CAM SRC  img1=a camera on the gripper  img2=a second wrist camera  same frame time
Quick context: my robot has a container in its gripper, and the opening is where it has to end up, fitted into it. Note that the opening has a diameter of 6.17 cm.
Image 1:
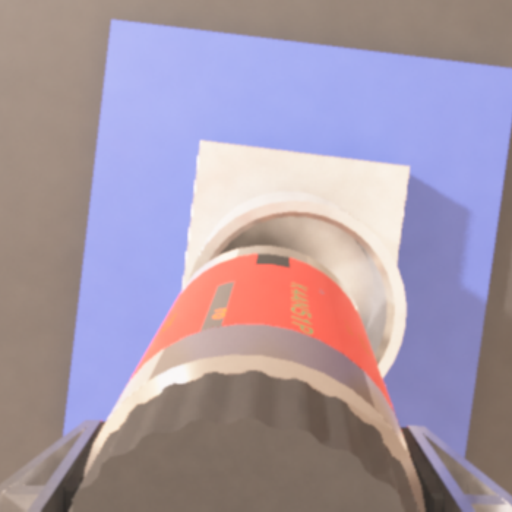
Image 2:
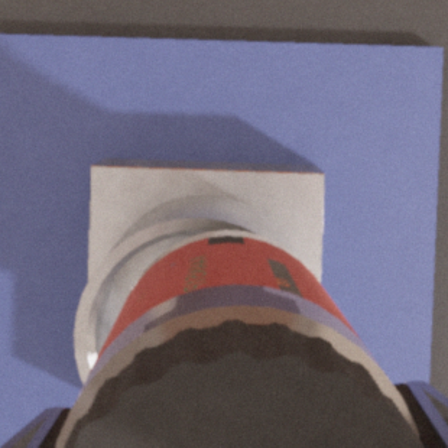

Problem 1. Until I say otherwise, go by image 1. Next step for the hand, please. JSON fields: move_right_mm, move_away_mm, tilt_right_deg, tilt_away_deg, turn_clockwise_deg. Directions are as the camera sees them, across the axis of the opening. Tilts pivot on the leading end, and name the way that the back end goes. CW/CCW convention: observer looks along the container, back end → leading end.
{"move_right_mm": 10.4, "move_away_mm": -3.5, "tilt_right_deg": 4, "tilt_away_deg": -4, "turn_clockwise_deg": 0}
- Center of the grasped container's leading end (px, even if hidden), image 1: (265, 337)
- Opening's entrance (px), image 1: (294, 310)
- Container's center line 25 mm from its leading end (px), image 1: (261, 383)
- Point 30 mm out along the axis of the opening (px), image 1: (303, 349)
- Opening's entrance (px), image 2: (196, 340)
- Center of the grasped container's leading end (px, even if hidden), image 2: (227, 336)
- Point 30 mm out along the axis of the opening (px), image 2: (186, 400)
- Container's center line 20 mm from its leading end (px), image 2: (229, 368)
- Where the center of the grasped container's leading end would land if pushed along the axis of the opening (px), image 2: (228, 321)
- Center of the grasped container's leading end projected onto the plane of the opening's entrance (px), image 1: (264, 325)

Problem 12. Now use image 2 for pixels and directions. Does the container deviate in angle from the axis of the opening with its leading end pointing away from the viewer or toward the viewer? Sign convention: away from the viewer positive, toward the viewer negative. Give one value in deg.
+5

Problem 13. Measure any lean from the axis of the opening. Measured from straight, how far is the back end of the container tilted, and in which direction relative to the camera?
5°, toward the camera
